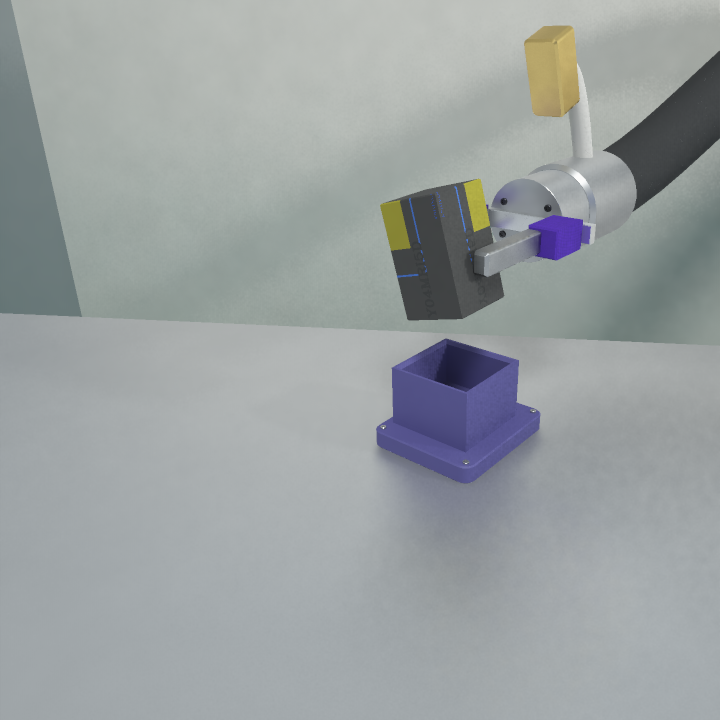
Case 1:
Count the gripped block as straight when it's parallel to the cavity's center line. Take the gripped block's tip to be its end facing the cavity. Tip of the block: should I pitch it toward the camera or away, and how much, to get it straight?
Away, 8.6°
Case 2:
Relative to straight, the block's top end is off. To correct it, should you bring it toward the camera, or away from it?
toward
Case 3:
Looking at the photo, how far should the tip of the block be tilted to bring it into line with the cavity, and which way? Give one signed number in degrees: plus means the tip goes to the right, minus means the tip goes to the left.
-13.0°
